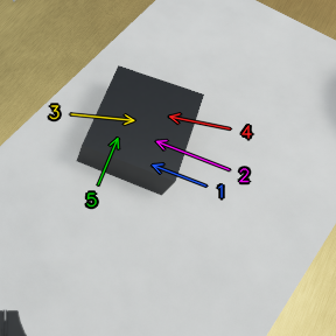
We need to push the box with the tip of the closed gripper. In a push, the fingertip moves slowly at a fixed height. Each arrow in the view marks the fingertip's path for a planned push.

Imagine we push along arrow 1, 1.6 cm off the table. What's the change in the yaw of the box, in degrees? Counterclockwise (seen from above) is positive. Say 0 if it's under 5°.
-15
